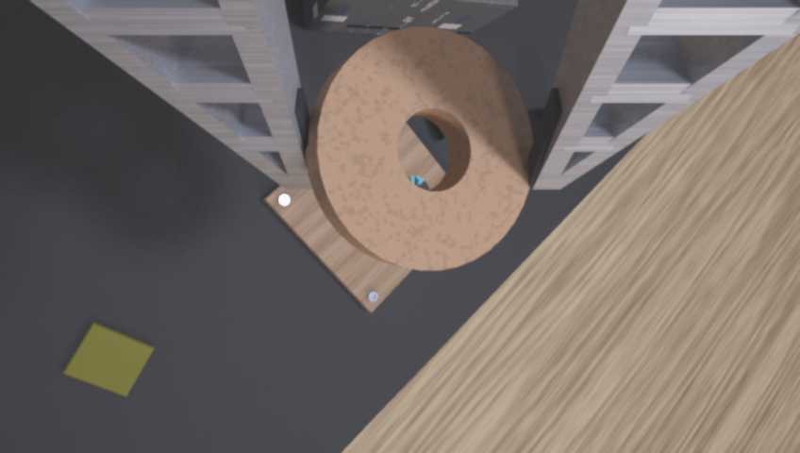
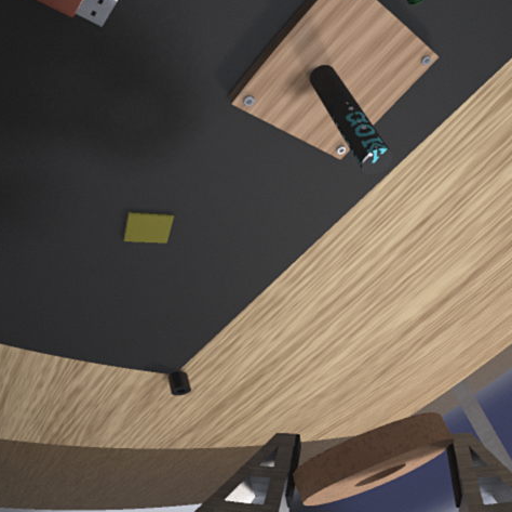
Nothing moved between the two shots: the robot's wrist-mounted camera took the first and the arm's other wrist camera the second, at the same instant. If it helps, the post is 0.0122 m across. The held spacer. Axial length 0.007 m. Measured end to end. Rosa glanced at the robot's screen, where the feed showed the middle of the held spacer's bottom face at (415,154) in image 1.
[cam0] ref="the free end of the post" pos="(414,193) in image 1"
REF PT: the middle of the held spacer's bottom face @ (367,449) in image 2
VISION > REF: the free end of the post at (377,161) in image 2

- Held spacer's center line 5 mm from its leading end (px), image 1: (429,151)
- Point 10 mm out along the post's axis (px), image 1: (427,192)
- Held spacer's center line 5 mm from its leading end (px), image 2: (376,467)
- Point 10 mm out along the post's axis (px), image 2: (389,180)
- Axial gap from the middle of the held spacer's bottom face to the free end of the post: 90 mm
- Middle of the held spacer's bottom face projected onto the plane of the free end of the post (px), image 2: (261,189)
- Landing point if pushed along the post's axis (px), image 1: (295,179)
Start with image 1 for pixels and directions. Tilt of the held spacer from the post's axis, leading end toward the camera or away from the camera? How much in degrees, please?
0.0 degrees
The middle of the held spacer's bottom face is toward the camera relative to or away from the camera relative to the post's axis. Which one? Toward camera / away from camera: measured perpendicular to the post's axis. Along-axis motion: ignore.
Toward
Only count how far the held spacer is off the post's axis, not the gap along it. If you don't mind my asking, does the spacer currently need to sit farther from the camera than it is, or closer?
farther
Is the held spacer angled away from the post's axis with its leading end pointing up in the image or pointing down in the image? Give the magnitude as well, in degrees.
0.0 degrees
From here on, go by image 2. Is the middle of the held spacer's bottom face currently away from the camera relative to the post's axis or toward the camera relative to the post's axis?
Toward
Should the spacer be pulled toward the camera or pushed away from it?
pushed
